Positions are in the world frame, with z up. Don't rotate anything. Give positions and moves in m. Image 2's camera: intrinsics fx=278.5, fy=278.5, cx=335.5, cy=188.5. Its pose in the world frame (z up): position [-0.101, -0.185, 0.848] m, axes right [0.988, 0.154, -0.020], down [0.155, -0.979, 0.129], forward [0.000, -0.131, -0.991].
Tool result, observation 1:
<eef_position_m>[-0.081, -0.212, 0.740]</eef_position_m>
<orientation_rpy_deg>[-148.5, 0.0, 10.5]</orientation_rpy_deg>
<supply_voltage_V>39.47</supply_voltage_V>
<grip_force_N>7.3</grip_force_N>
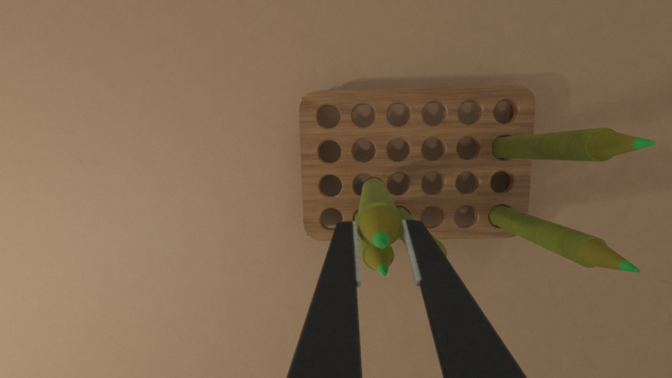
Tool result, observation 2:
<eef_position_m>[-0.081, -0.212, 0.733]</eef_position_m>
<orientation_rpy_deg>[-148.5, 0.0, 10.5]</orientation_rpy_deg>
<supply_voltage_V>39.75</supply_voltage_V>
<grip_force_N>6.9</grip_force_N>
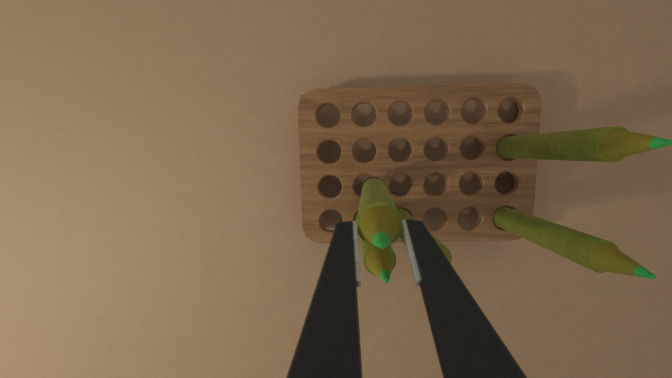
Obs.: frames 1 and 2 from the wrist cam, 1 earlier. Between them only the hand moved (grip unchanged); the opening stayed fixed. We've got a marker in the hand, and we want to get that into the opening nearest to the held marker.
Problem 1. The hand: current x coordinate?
-0.081 m
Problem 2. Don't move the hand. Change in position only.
[0.000, 0.000, 0.000]
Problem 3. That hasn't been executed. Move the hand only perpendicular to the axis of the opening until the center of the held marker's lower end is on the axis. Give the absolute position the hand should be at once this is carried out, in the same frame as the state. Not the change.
[-0.087, -0.213, 0.733]
